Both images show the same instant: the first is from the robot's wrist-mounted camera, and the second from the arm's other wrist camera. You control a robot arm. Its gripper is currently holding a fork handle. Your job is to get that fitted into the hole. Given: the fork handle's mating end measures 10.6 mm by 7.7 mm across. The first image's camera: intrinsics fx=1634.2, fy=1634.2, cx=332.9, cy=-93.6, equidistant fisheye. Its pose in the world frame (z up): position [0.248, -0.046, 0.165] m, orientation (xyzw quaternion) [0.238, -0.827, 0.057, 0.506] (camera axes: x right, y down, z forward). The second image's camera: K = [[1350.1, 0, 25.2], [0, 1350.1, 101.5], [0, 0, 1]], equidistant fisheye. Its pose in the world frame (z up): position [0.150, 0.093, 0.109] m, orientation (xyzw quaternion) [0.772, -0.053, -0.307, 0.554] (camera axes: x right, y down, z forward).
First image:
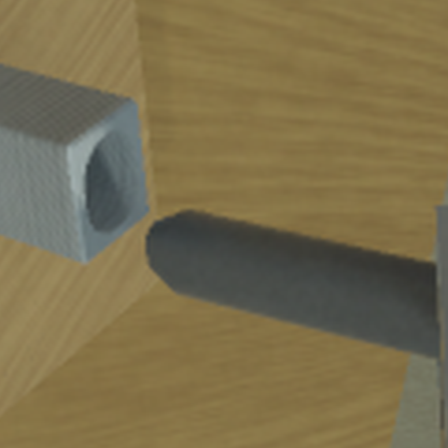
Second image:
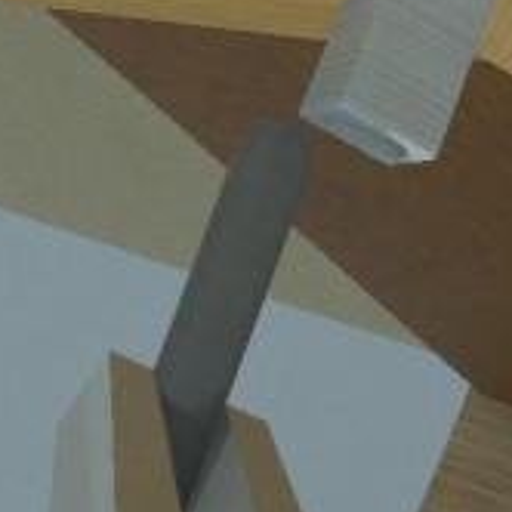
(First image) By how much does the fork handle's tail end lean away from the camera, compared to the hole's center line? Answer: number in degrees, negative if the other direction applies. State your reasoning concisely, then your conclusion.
If it were straight, the fork handle would be seen about 58° from end-on
It's seen about 56° from end-on
Its tail end leans 58 - 56 = 2° toward the camera, so its leading end points away from the camera
Final answer: -2
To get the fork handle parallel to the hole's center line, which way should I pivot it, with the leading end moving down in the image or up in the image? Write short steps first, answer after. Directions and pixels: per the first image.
Leading end at (157, 245)
30 mm back along its center line: (380, 298)
If it were straight, that would be at (381, 312)
The difference has a component of 13.0 px up in the image
At about 9.09 px/mm, that's 13.0 / 9.09 = 1.4 mm
Its tail end leans asin(1.4 / 30) = 3° that way, so its leading end points down in the image
Final answer: Up
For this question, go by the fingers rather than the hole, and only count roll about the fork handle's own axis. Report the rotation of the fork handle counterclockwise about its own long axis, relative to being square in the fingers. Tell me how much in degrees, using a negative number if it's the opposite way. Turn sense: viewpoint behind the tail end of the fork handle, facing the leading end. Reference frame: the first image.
-6
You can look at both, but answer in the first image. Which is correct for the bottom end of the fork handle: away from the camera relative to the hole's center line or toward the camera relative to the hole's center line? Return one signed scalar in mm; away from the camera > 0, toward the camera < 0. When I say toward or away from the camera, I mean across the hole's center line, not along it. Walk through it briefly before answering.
The first image: leading end at (157, 245), hole at (111, 181)
The second image: leading end at (285, 125), hole at (365, 137)
Let g be the gap along the axis, d the offset away from the first image's camera, and s the offset downward in the first image
s ≈ 5.5 mm
In the first image it looks 7.3 mm out along the axis: 0.83 g + 0.56 d - 0.01 s = 7.3
In the second image it looks -10.5 mm across the axis (right is positive): -0.89 d - 0.46 s = -10.5
Solving: g = 2.8 mm, d = 9.0 mm
Final answer: 9.0
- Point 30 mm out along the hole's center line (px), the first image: (338, 247)
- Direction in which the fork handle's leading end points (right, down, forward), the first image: [-0.86, -0.09, 0.50]
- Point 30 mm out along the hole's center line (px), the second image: (279, 347)
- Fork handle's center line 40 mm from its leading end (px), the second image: (179, 413)
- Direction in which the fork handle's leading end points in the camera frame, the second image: [0.36, -0.91, 0.19]
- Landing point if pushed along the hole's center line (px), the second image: (292, 106)
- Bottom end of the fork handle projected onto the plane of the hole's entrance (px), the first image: (138, 239)
